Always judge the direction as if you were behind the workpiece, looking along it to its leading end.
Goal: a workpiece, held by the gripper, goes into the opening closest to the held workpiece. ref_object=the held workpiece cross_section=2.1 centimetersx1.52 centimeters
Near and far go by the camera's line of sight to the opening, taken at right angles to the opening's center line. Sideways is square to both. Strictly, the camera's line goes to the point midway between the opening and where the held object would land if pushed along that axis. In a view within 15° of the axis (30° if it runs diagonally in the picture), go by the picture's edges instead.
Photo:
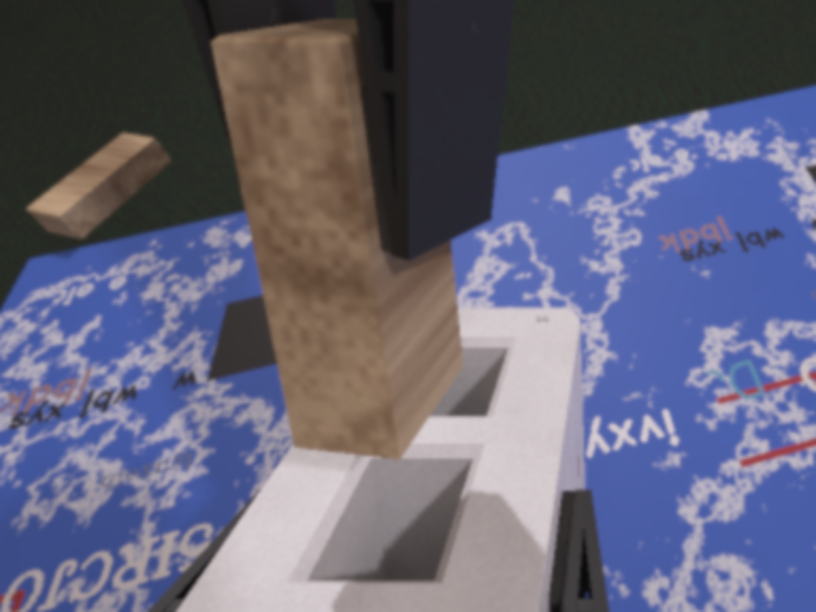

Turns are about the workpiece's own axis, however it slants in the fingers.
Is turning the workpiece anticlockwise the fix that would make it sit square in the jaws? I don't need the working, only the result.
no
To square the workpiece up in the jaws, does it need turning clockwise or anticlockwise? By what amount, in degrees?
clockwise, 20.2°
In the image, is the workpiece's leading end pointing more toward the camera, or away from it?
away
